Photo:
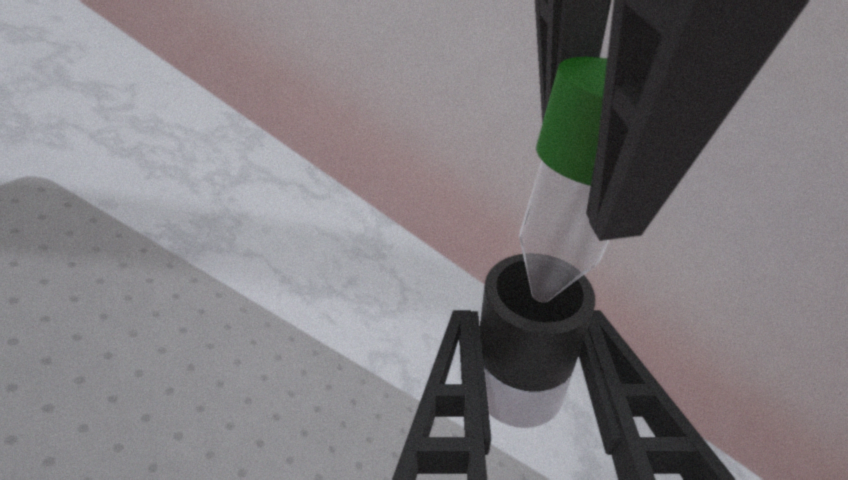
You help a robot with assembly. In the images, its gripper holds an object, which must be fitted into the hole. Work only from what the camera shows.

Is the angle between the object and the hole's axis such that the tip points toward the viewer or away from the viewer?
Toward
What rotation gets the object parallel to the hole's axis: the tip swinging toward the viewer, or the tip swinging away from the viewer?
Away
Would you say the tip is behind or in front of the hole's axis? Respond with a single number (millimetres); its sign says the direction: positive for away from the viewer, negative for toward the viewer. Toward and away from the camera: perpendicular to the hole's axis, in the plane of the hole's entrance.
-5
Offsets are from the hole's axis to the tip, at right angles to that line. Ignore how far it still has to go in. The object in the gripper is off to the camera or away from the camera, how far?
To the camera, 5 mm.
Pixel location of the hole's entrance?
[539, 288]
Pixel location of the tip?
[541, 295]
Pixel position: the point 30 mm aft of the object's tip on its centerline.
[590, 161]
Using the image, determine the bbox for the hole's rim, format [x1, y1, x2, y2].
[496, 259, 583, 322]
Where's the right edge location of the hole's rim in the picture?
[583, 299]
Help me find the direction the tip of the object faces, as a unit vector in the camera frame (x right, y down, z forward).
[-0.11, 0.77, 0.62]
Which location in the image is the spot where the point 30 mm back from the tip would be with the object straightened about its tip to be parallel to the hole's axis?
[570, 163]
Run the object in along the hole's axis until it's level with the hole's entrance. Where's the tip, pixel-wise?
[538, 305]
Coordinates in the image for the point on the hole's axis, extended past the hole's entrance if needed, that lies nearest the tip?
[541, 278]
